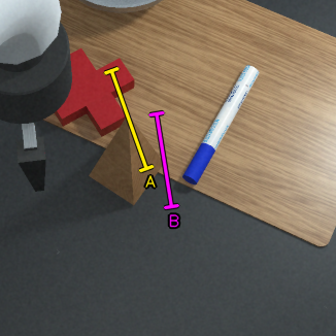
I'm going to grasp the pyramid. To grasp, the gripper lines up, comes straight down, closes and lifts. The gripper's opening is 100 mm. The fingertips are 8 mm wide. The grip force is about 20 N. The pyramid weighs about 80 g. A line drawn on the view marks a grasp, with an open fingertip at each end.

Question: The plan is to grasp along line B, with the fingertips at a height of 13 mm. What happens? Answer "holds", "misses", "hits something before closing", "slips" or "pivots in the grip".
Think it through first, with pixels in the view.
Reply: Open fingertips: [156, 113] and [171, 206]
Way in: the body of the gripper hits the pyramid at [126, 116].
Answer: hits something before closing
